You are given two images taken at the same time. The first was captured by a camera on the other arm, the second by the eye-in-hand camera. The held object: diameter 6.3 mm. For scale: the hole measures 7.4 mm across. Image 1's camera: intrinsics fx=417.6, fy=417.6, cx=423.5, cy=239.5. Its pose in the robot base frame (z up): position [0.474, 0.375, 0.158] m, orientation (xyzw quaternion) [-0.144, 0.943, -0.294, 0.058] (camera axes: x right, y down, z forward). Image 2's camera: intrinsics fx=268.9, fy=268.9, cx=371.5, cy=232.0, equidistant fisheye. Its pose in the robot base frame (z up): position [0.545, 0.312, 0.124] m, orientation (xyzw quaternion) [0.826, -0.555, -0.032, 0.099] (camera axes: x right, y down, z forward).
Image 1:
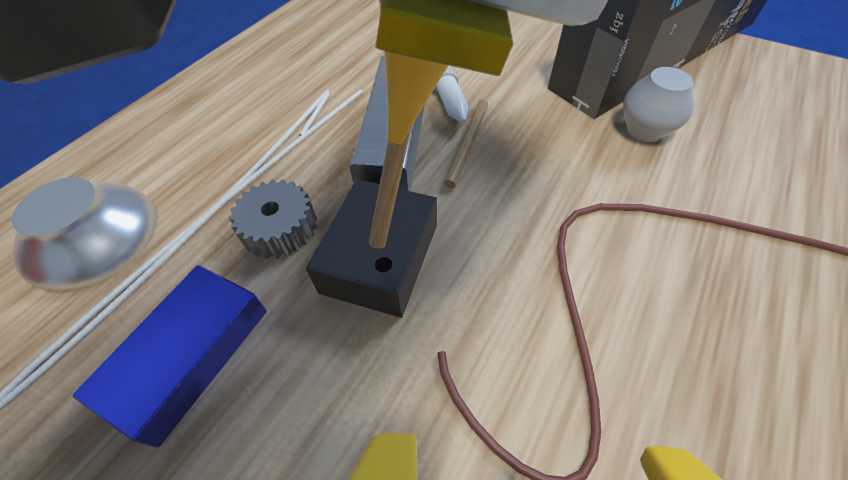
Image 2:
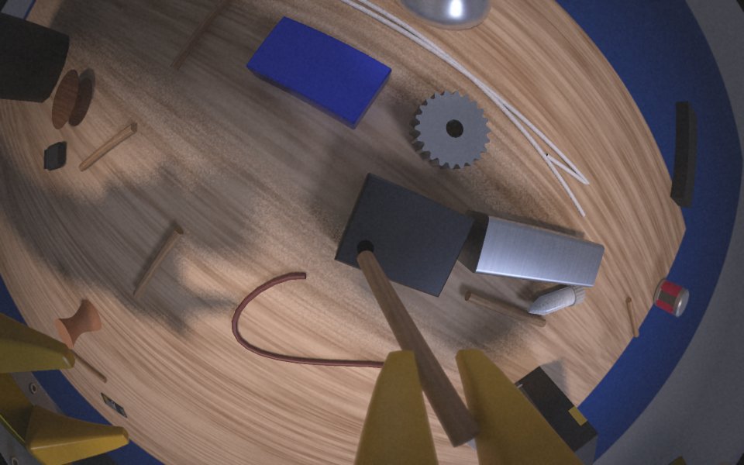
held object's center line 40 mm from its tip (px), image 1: (397, 146)
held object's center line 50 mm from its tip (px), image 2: (427, 369)
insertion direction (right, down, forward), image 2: [-0.06, -0.20, 0.98]
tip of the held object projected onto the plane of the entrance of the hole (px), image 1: (381, 265)
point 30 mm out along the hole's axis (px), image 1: (374, 219)
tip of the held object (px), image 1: (377, 243)
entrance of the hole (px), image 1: (383, 264)
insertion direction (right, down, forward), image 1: [0.03, 0.57, 0.82]
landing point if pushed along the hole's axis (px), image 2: (364, 246)
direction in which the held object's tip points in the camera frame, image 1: [-0.22, 0.76, 0.61]
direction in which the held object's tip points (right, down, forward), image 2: [-0.30, -0.45, 0.84]
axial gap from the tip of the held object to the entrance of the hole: 16 mm
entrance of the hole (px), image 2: (365, 248)
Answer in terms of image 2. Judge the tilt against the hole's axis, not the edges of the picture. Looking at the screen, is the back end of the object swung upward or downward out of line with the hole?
downward
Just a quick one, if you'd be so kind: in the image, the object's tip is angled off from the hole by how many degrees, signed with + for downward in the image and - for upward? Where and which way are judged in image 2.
-16°
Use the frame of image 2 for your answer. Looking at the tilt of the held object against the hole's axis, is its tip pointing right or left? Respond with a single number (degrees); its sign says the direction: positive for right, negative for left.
-14
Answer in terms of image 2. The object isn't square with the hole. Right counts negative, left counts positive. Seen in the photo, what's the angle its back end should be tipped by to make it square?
14°
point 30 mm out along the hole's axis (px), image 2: (368, 272)
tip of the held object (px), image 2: (365, 258)
